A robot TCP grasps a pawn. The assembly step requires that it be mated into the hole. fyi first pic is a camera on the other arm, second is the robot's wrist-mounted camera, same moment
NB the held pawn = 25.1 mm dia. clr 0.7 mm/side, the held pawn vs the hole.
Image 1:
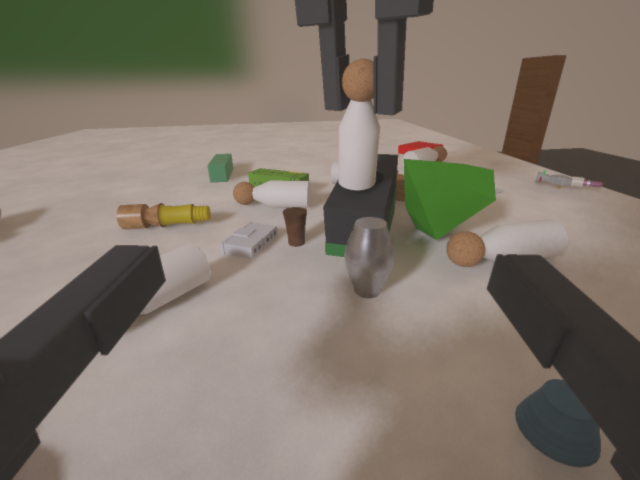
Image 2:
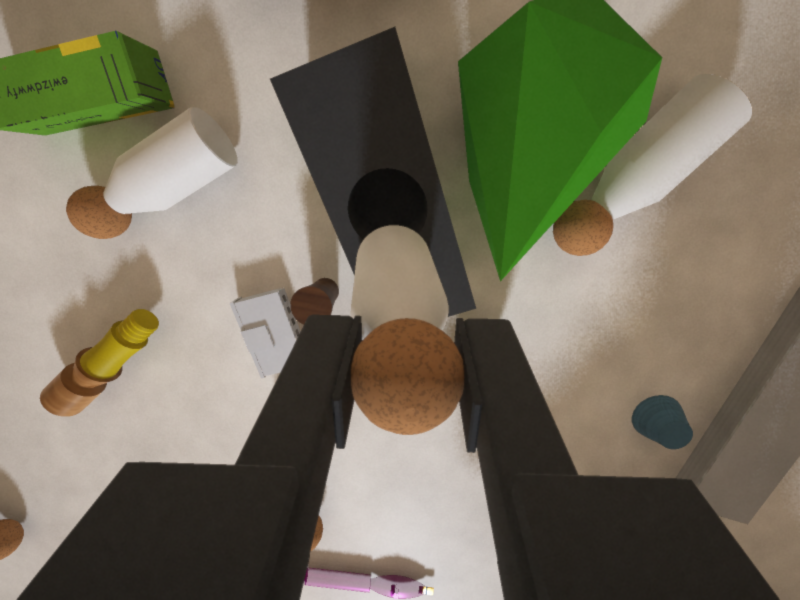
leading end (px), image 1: (356, 181)
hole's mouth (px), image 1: (365, 177)
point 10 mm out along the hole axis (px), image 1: (365, 164)
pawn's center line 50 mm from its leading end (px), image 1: (360, 105)
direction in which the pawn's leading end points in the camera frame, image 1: [0.02, 0.79, 0.61]
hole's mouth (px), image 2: (387, 210)
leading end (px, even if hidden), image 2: (393, 261)
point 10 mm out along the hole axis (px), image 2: (386, 217)
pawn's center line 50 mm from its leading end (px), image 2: (403, 339)
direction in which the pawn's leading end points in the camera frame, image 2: [-0.06, -0.46, 0.89]
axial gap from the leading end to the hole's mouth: 4 mm
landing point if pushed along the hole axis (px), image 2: (393, 256)
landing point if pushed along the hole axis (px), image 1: (356, 187)

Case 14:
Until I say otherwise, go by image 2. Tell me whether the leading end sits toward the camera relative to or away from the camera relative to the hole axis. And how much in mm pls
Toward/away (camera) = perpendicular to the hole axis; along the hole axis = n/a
away, 16 mm

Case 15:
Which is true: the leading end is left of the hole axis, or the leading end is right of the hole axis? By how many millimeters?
right, 3 mm

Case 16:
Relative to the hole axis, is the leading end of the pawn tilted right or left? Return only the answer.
left

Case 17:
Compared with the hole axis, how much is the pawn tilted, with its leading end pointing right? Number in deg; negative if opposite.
-4

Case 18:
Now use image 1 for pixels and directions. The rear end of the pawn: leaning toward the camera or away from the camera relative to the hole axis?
toward

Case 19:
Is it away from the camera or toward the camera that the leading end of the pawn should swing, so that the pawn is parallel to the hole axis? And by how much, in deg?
toward, 2°
